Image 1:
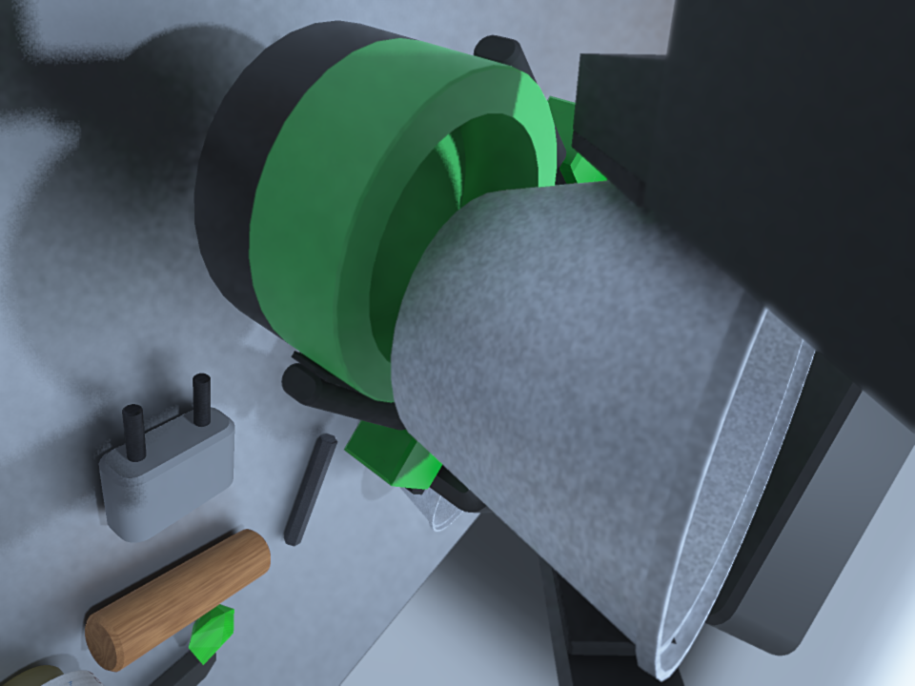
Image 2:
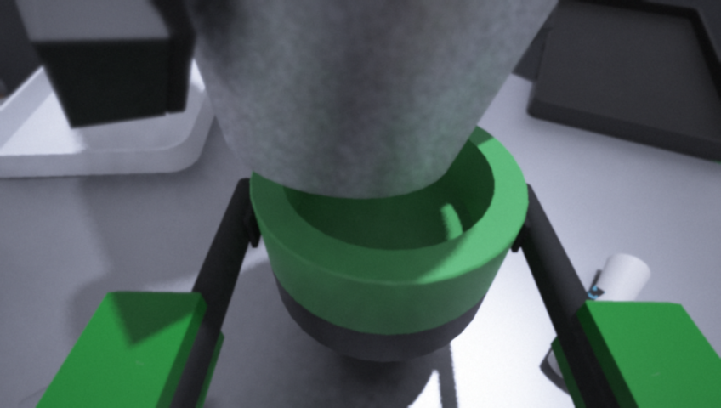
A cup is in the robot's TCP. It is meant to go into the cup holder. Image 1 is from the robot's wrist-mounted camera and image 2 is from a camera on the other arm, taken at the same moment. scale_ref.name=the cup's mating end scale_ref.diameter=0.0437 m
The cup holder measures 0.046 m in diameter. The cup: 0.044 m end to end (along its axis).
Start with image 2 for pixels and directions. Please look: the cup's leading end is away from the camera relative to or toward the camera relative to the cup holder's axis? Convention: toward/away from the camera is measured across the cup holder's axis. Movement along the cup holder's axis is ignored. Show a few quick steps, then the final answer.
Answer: Image 2: leading end at [342, 131], cup holder at [387, 166]
Image 1: leading end at [483, 325], cup holder at [464, 251]
Let g be the gap along the axis, d the offset away from image 2's camera, and s the offset to the right in image 2
s ≈ -9.5 mm
In image 2 it looks 6.2 mm out along the axis: 0.78 g + 0.63 d + 0.05 s = 6.2
In image 1 it looks 8.1 mm out along the axis: 0.87 g - 0.48 d + 0.1 s = 8.1
Solving: g = 9.7 mm, d = -1.4 mm
Answer: Toward
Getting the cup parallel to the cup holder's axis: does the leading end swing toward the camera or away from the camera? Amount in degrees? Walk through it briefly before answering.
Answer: If it were straight, the cup would be seen about 57° from end-on
It's seen about 64° from end-on
Its back end leans 64 - 57 = 7° away from the camera, so its leading end points toward the camera
Answer: Away, 7°
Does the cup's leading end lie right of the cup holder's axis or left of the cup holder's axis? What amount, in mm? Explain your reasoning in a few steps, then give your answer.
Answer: Leading end at [342, 131], cup holder at [387, 166]
Gap along the axis ≈ 9.6 mm
Pushed straight in, it lands at [343, 169]
Its miss has a component of 43.4 px left
Scale that way ≈ 4.56 px/mm
Offset = 43.4 / 4.56 = 9.5 mm
Answer: Left, 9.5 mm
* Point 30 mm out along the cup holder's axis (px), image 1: [622, 326]
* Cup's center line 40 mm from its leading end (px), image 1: [734, 411]
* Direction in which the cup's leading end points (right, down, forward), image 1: [-0.78, -0.29, 0.56]
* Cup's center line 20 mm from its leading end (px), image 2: [354, 20]
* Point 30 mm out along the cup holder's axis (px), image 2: [398, 19]
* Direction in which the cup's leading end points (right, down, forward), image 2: [-0.13, 0.79, 0.60]
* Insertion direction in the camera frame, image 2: [-0.01, 0.70, 0.71]
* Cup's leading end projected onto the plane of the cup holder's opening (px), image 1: [439, 301]
